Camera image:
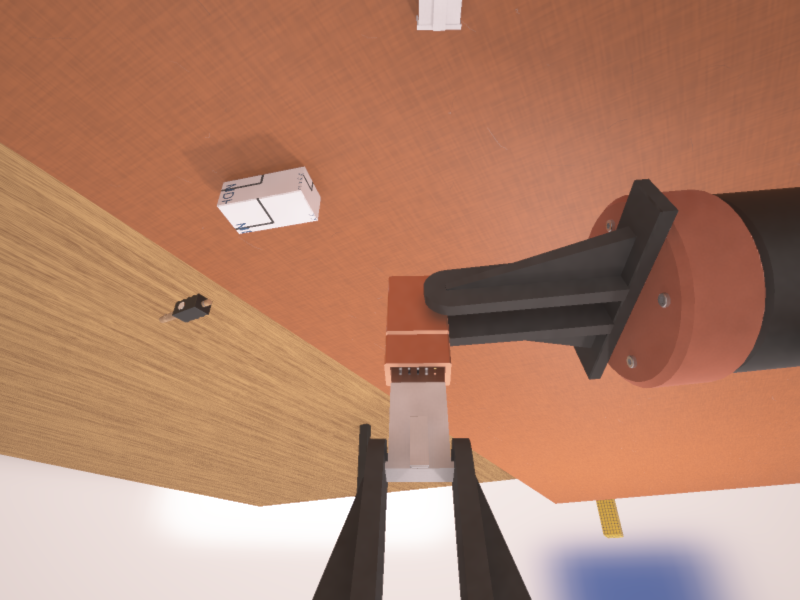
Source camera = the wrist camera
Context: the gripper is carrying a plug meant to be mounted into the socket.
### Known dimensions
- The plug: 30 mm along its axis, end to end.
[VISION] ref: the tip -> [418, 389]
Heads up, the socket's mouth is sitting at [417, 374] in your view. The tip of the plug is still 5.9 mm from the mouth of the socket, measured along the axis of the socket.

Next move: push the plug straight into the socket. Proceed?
Yes. It's lined up and straight, so guide it straight in.
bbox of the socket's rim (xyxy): [389, 366, 445, 382]
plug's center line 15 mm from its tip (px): [418, 429]
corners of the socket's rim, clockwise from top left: [389, 366], [445, 366], [444, 382], [391, 382]
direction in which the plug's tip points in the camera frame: [0.01, -0.70, 0.71]
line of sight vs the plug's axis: 55.7°
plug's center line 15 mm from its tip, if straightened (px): [418, 429]
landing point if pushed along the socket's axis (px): [417, 374]
